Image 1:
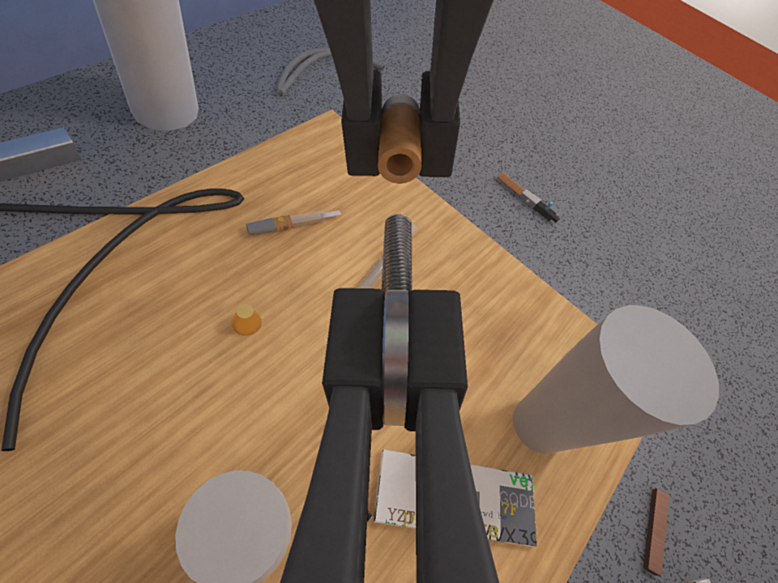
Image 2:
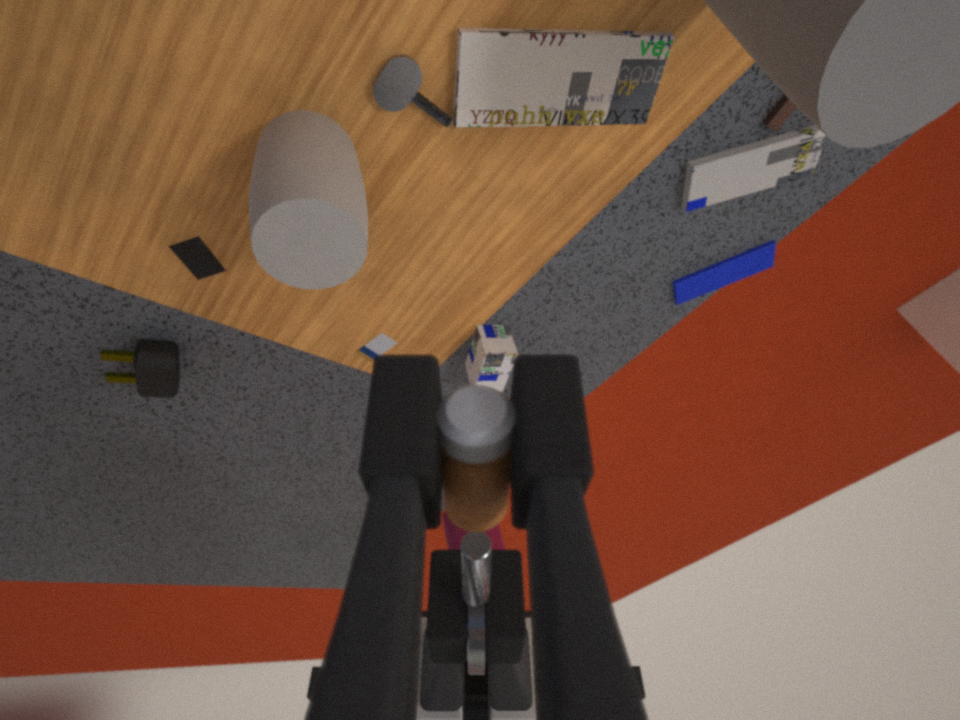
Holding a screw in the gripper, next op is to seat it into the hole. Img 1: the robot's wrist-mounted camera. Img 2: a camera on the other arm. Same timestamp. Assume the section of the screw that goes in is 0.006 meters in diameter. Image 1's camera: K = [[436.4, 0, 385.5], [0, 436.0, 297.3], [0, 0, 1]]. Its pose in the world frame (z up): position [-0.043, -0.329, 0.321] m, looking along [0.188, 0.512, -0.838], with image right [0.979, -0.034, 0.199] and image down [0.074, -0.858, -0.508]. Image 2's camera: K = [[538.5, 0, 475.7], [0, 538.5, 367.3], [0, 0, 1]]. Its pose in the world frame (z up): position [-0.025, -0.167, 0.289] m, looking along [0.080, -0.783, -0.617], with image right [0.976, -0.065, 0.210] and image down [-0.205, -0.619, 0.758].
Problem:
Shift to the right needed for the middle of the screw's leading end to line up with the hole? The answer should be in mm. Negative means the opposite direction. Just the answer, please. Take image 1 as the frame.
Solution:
0
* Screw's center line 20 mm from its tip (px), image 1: (396, 298)
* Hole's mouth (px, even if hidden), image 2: (476, 502)
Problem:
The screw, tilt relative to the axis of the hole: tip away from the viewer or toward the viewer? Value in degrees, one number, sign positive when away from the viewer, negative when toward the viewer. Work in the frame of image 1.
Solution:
0
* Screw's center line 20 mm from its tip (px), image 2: (476, 586)
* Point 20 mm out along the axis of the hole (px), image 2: (476, 556)
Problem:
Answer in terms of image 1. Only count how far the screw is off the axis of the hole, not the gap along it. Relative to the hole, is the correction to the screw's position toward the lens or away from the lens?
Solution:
Toward the lens
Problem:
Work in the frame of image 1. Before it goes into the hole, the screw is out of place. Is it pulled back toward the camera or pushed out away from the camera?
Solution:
Pushed out
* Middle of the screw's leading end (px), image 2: (476, 544)
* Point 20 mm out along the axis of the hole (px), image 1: (398, 226)
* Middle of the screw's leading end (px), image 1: (398, 223)
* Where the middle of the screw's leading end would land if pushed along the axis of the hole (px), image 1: (399, 170)
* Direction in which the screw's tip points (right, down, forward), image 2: [0.00, -0.69, -0.73]
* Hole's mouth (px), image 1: (399, 166)
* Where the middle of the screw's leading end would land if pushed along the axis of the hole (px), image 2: (476, 495)
